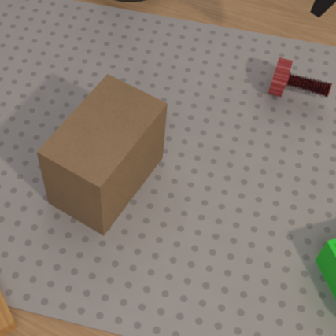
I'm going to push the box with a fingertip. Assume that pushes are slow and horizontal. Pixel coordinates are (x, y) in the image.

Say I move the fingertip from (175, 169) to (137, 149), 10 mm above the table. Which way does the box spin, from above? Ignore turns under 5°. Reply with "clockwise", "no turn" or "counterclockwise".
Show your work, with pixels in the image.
In the image, it goes mostly left.
The center of mass is at (105, 155). Projected to the push's height, it's at (106, 174).
The push's line passes above the center of mass.
Pushing left, above the center of mass, turns it counterclockwise.
Answer: counterclockwise
